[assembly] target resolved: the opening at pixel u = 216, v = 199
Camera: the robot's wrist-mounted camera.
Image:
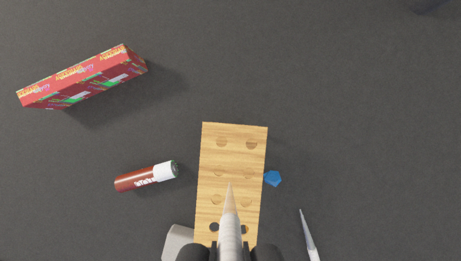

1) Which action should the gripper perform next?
Shift the held dropper 10.4 mm to the left and 23.0 mm further from the camera. Then slide it straight in.
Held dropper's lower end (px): [230, 182]
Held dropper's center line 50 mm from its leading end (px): [230, 218]
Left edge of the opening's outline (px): [211, 198]
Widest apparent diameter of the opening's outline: 11 px
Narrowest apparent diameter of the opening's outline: 11 px
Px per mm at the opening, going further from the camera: 1.0
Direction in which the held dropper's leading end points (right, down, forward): [0.02, -0.09, 1.00]
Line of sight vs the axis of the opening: 25.4 degrees
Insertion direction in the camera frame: [0.02, -0.06, 1.00]
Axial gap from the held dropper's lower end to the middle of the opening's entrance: 16.3 mm
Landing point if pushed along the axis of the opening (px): [229, 176]
